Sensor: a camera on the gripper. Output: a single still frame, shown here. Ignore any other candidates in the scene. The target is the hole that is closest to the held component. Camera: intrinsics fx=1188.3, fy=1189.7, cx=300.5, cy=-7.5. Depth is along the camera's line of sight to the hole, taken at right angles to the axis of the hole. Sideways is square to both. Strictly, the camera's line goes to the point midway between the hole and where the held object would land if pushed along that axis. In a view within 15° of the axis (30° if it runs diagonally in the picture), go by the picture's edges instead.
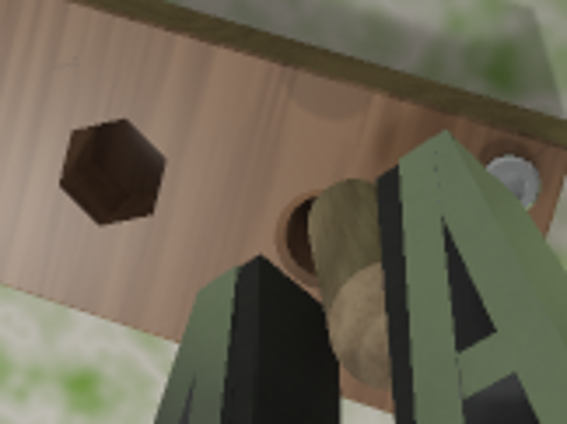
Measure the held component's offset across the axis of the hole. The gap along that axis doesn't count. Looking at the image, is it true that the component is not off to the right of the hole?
No

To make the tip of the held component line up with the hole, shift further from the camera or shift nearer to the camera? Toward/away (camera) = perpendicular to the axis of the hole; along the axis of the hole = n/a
further

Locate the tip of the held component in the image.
(353, 224)

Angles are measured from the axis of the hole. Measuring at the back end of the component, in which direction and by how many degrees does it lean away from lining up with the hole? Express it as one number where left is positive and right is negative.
-8°

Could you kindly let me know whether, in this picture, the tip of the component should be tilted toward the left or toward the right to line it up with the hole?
The tip should be tilted toward the right.

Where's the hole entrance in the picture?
(326, 240)

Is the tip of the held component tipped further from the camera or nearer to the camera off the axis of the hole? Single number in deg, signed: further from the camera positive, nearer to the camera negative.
10

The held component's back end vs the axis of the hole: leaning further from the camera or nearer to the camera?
nearer

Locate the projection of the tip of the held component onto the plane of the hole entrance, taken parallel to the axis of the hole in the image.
(366, 191)
